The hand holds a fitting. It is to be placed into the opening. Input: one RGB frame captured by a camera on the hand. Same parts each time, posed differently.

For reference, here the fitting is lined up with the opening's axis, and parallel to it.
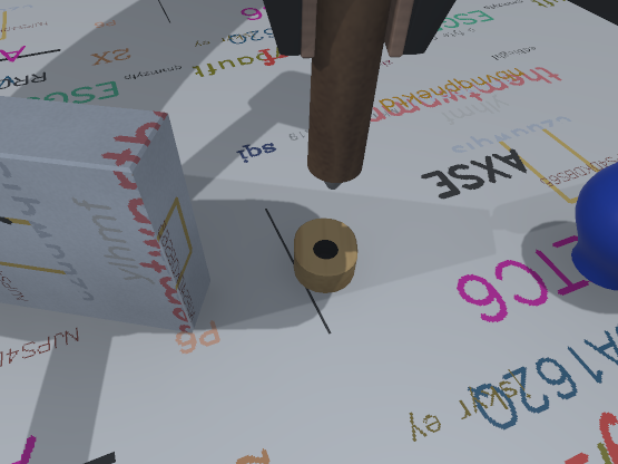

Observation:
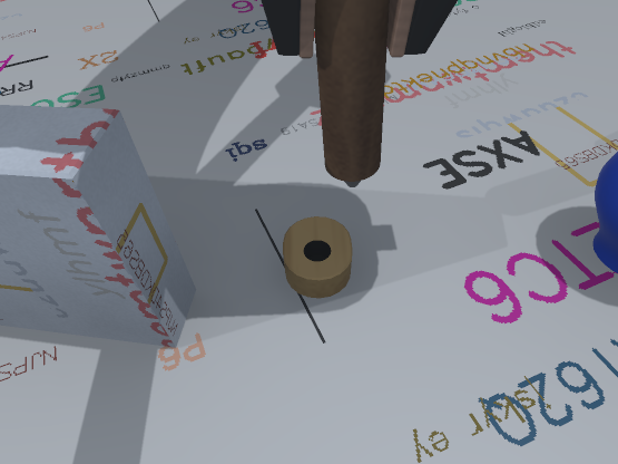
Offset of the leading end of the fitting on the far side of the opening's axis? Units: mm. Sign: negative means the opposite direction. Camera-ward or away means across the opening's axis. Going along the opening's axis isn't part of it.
8.2
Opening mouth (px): (317,250)
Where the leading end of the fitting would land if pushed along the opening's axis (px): (349,229)
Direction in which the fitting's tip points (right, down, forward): [0.13, 0.61, 0.78]

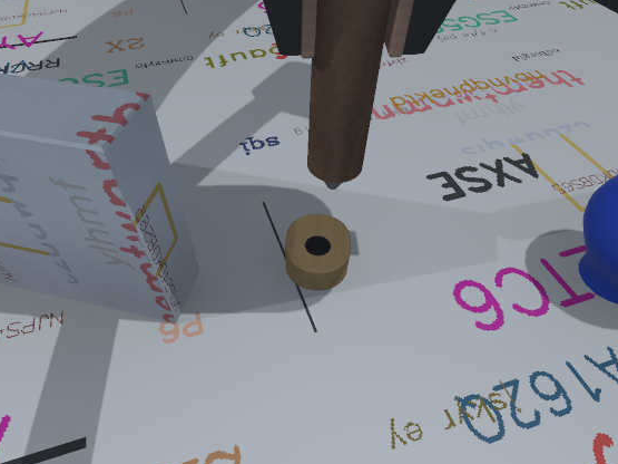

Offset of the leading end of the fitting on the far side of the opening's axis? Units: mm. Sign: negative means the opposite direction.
1.6
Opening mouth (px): (317,245)
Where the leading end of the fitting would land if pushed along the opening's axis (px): (326,242)
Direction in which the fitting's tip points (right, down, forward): [0.00, 0.62, 0.78]

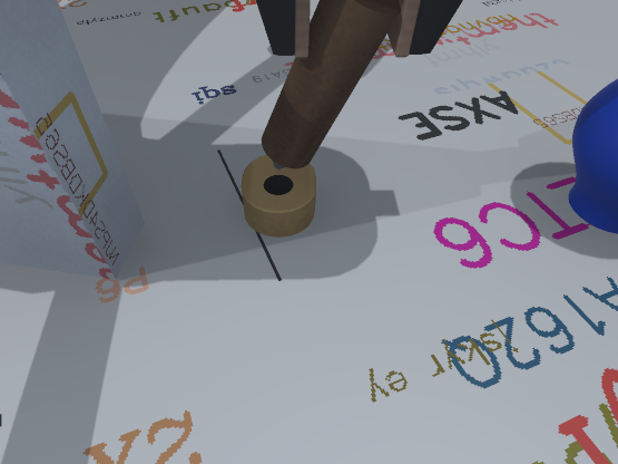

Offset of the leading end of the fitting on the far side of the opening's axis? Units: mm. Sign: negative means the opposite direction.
4.4
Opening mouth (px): (278,184)
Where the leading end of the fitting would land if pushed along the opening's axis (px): (278,173)
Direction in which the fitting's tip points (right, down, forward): [-0.34, 0.47, 0.81]

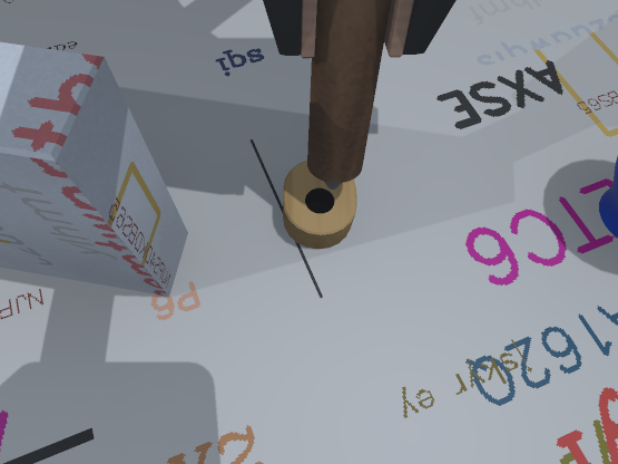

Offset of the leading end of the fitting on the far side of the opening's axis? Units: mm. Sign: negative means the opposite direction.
2.9
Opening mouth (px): (319,200)
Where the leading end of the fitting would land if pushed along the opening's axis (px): (331,192)
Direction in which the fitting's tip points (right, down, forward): [0.00, 0.62, 0.78]

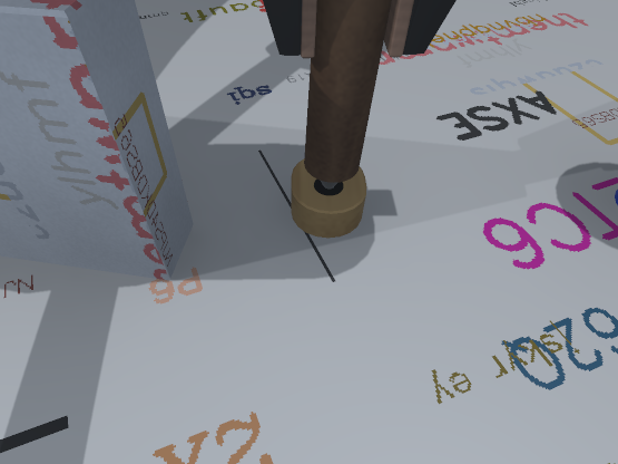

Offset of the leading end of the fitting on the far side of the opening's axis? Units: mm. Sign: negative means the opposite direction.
-0.1
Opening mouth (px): (328,185)
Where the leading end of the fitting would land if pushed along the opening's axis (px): (328,185)
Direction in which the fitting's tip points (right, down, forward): [-0.02, 0.62, 0.79]

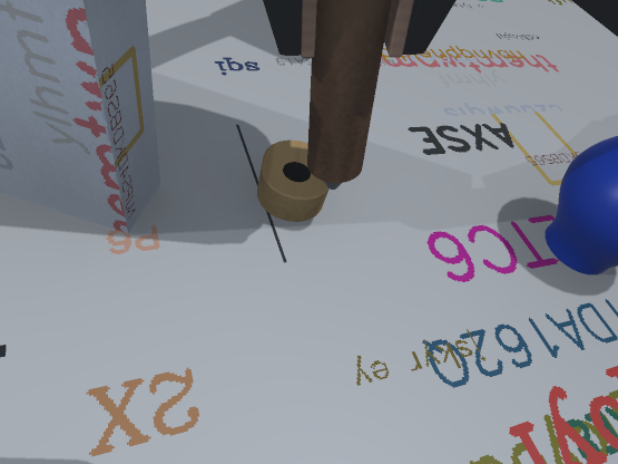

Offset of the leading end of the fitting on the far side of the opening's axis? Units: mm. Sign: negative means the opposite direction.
-5.0
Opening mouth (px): (296,171)
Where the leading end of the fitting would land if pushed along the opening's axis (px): (328,195)
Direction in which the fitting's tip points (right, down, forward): [0.00, 0.62, 0.78]

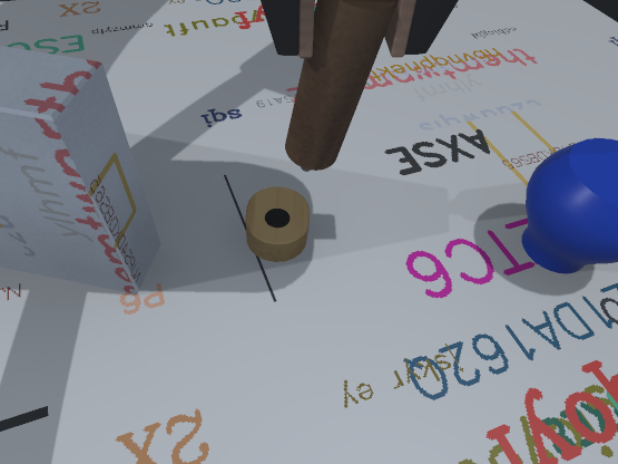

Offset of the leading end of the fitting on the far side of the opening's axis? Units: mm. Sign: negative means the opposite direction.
0.7
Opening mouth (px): (277,217)
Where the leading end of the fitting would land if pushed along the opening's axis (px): (300,218)
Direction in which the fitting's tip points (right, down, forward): [-0.16, 0.47, 0.87]
